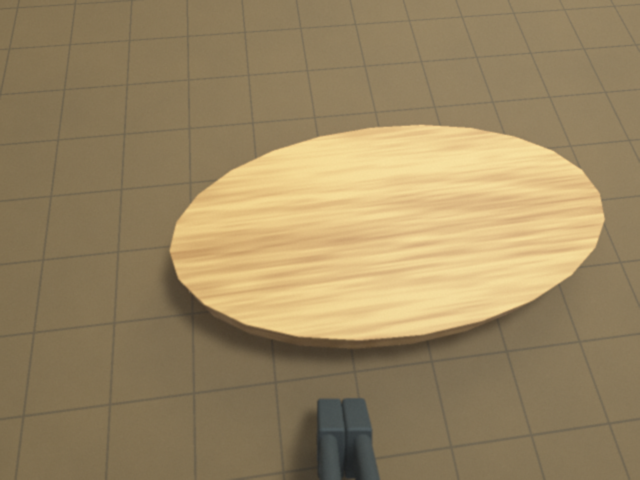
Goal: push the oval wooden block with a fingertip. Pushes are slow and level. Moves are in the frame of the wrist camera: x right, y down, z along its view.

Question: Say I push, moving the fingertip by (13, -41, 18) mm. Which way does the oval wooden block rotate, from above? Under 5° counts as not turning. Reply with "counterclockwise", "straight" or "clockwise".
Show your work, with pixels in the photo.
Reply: The push goes from (340, 420) to (376, 273).
In the photo, it goes mostly up.
The center of mass is at (390, 230).
The push's line passes through the center of mass.
Pushing up, through the center of mass, slides it with almost no turn.
Answer: straight
